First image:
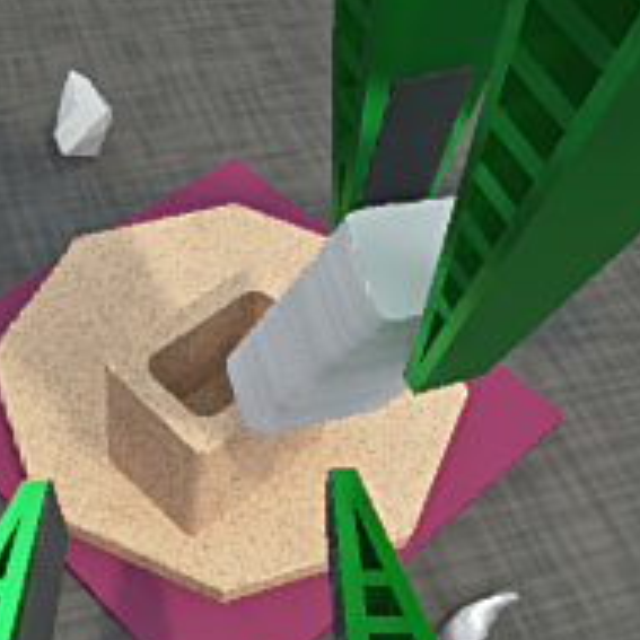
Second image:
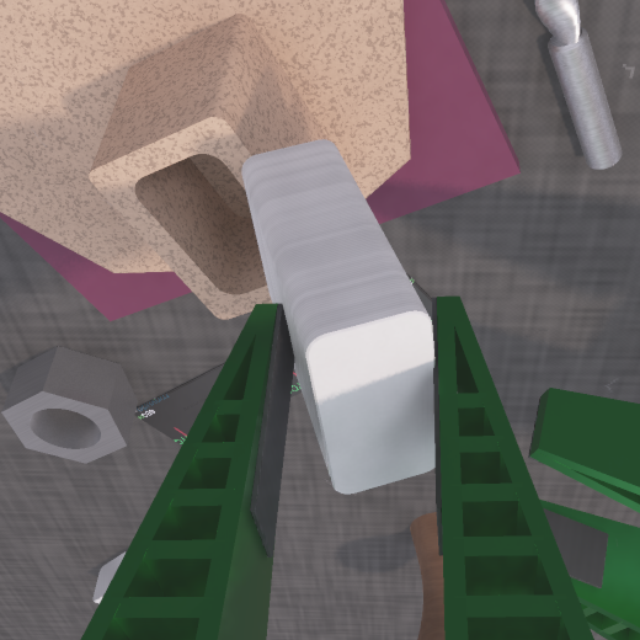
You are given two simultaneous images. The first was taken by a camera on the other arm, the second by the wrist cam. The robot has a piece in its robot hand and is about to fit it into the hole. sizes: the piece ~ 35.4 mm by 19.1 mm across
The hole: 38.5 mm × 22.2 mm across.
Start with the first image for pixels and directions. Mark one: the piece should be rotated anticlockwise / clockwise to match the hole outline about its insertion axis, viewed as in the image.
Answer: anticlockwise
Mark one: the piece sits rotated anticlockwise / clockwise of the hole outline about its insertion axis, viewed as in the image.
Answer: clockwise
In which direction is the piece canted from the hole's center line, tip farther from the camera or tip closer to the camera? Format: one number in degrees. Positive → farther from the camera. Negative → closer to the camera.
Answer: 12
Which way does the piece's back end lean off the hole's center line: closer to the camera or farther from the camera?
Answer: closer
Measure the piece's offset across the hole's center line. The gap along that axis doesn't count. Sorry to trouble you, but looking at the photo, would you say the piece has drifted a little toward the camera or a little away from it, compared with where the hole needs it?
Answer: toward
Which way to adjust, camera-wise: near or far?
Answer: Far.
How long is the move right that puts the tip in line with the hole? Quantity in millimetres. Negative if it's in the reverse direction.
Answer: -18
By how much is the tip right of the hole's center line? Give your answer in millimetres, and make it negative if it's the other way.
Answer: 18
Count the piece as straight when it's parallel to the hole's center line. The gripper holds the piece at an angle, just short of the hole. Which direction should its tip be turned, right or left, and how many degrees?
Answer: Right, 16 degrees
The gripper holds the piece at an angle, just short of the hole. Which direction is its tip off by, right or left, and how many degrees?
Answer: Left, 16 degrees
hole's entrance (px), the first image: (231, 351)
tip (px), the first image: (307, 382)
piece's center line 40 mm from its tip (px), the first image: (400, 298)
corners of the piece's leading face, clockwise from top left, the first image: (221, 356), (362, 329), (389, 408), (248, 439)
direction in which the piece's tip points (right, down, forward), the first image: [-0.29, 0.23, 0.93]
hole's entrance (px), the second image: (220, 229)
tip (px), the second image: (301, 224)
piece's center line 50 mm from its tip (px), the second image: (368, 383)
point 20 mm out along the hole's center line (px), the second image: (206, 295)
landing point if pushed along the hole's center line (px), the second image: (305, 194)
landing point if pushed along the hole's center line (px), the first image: (300, 408)
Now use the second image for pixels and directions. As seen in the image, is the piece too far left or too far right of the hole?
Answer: Too far right
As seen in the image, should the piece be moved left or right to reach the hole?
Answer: Left
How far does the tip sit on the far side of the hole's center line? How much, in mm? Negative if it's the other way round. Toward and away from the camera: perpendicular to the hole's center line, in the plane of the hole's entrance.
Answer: -14
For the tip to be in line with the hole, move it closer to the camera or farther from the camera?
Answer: farther
